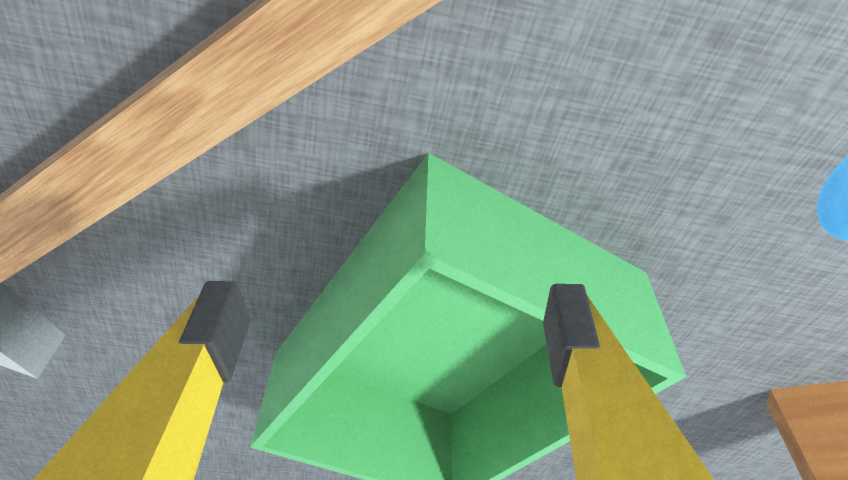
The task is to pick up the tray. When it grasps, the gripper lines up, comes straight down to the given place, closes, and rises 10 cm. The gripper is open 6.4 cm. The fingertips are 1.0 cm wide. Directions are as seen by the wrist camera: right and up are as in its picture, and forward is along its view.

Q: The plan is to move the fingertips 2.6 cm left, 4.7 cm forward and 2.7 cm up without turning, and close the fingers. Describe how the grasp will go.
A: A finger hits the tray on the way in.
